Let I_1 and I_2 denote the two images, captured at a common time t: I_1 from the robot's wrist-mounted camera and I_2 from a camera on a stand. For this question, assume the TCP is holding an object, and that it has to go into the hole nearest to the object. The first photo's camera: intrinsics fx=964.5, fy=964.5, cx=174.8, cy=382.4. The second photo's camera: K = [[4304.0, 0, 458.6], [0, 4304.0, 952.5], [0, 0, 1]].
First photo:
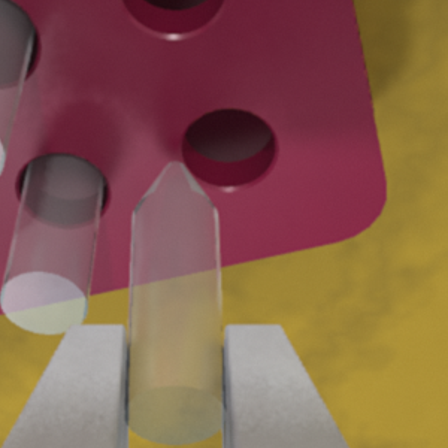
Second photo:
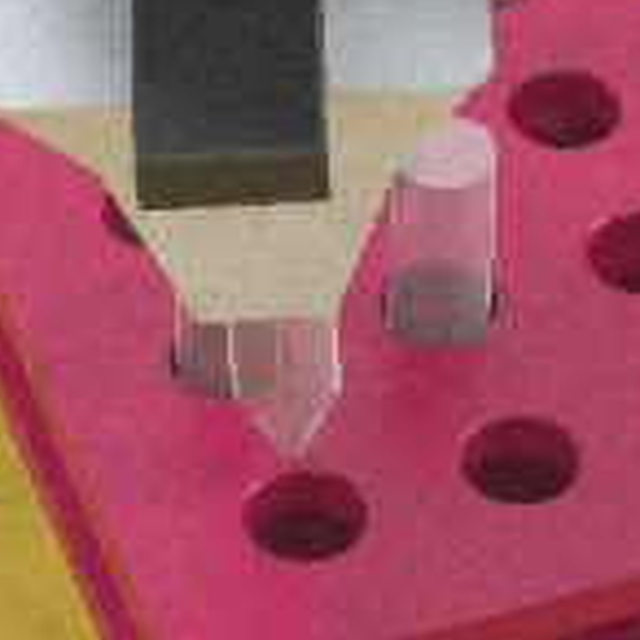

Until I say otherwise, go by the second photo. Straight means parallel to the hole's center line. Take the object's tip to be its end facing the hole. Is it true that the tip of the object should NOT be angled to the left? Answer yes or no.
no
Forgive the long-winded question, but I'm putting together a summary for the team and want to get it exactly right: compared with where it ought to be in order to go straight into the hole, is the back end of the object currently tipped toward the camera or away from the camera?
Toward
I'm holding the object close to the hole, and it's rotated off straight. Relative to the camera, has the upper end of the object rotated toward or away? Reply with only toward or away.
toward
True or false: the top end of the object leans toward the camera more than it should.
True
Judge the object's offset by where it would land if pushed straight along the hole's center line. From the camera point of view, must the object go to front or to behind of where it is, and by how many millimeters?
To front, 6.6 mm
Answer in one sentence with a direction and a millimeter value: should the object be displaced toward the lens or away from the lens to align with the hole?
It should be displaced 6.6 mm toward the lens.
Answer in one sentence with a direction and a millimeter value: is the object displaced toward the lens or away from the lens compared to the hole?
It is displaced 6.6 mm away from the lens.
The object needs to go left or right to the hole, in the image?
Right
